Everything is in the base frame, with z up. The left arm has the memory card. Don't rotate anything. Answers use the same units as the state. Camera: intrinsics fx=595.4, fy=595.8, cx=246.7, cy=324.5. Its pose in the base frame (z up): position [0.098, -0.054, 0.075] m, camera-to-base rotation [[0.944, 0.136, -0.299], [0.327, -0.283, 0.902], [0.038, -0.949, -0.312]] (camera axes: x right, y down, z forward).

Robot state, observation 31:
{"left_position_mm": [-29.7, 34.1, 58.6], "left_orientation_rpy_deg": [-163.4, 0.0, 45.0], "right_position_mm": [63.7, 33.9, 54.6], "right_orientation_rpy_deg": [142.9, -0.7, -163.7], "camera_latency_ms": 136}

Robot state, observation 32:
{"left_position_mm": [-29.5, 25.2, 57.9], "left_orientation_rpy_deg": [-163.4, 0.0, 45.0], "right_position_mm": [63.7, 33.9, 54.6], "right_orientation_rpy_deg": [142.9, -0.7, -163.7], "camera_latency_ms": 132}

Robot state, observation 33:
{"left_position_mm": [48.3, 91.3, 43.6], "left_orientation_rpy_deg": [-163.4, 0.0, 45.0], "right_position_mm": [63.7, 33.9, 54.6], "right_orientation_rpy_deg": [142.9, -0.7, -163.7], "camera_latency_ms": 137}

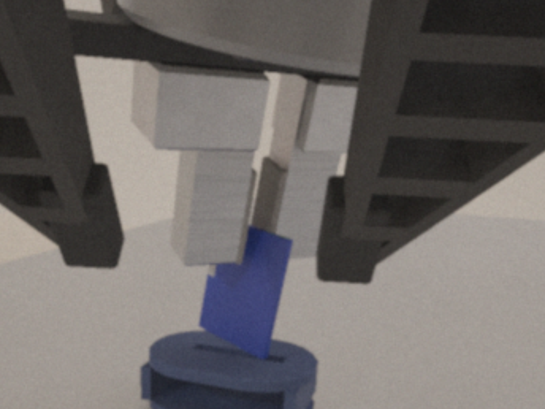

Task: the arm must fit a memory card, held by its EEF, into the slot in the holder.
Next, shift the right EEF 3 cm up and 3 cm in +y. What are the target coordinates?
[63.7, 63.9, 84.6]
